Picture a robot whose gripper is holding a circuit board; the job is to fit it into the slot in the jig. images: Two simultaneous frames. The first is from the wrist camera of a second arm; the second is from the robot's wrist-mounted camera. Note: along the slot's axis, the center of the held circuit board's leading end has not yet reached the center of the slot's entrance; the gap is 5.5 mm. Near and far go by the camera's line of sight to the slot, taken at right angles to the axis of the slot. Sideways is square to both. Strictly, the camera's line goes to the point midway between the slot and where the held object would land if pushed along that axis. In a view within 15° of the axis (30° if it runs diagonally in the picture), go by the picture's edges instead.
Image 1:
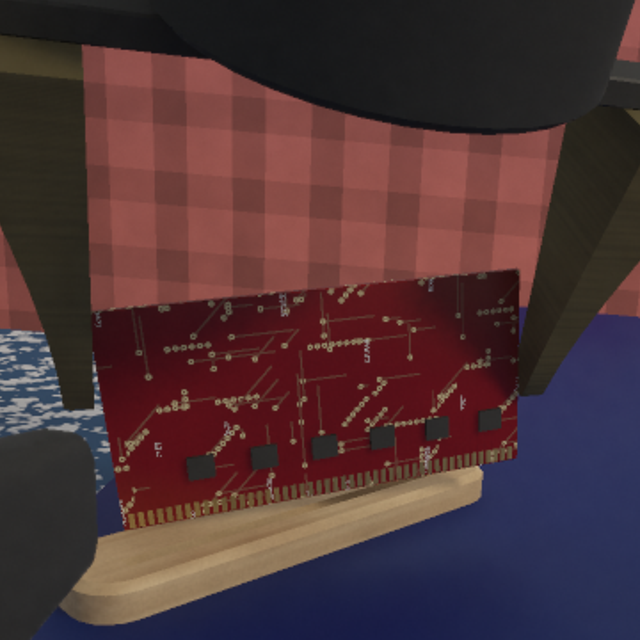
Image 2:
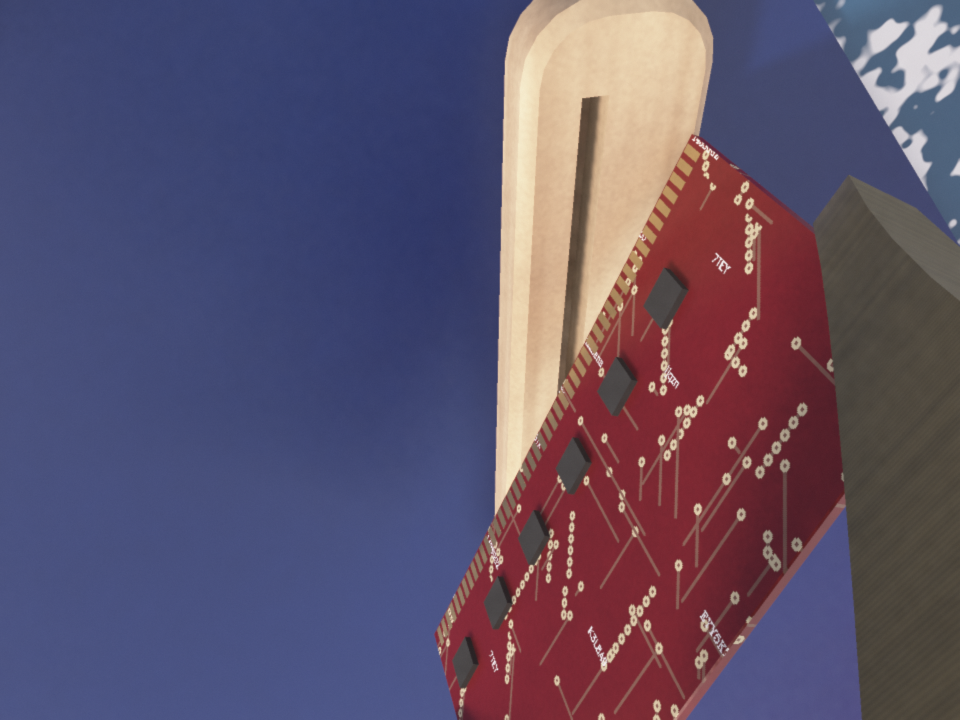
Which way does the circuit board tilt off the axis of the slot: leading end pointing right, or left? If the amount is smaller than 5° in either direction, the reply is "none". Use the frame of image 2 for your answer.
none
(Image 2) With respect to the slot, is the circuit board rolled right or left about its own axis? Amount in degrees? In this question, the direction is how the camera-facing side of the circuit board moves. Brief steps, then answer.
Across its leading end, its midline runs from (442, 624) to (687, 152)
Matched to the slot, that would run from (543, 614) to (552, 141)
So it's rolled about 24° right
=> 24° right
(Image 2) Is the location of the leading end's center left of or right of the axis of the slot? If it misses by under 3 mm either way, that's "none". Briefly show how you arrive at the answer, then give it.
Leading end at (546, 423), slot at (568, 385)
Gap along the axis ≈ 5.5 mm
Pushed straight in, it lands at (536, 398)
Its miss has a component of 34.4 px left
Scale that way ≈ 6.34 px/mm
Offset = 34.4 / 6.34 = 5.4 mm
=> left
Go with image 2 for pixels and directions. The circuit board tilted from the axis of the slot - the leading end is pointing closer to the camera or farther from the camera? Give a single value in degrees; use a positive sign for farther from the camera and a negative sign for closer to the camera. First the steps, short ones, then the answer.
If it were straight, the circuit board would be seen about 50° from end-on
It's seen about 43° from end-on
Its rear end leans 50 - 43 = 7° closer to the camera, so its leading end points farther from the camera
=> +7
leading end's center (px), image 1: (335, 490)
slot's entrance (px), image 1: (316, 505)
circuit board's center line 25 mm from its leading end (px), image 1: (328, 395)
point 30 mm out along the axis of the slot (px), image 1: (320, 389)
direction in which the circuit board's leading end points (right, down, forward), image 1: [-0.01, 0.92, 0.39]
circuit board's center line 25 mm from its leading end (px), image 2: (606, 539)
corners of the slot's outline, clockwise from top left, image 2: (581, 103), (608, 100), (559, 562), (542, 566)
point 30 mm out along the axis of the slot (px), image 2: (641, 536)
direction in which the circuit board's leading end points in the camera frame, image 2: [-0.26, -0.56, 0.79]
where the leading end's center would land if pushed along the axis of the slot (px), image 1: (334, 511)
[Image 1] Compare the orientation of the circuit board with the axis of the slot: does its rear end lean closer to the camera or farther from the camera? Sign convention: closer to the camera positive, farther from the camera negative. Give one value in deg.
+4
